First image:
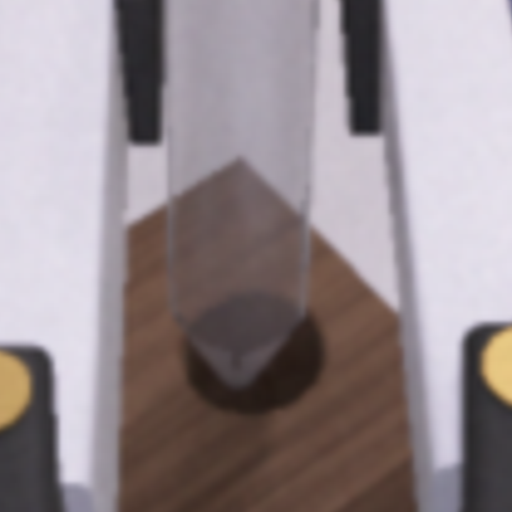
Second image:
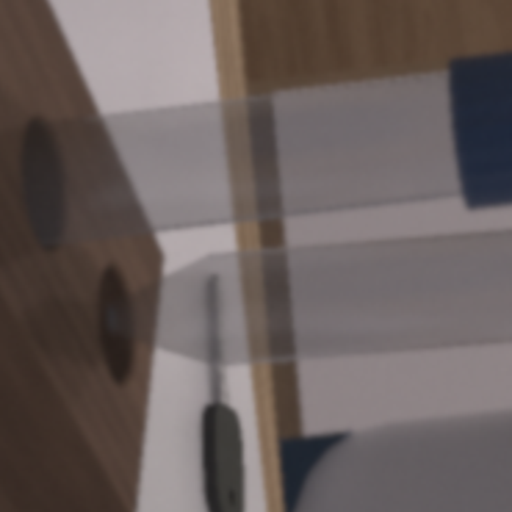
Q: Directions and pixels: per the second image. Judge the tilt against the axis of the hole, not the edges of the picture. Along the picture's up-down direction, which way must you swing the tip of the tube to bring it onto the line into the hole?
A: Downward
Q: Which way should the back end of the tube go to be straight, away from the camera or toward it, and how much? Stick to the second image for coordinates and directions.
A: Toward the camera, 3 degrees.
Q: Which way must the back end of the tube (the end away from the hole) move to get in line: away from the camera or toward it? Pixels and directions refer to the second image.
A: Toward it
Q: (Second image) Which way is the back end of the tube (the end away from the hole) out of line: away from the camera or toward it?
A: Away from the camera
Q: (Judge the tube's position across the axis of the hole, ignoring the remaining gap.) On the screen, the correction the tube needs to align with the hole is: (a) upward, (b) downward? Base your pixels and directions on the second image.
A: (b) downward
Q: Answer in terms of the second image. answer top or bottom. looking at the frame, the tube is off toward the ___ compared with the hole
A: top
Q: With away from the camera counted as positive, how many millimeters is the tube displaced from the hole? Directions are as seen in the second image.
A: -3 mm
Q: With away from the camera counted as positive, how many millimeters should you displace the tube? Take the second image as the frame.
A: 3 mm
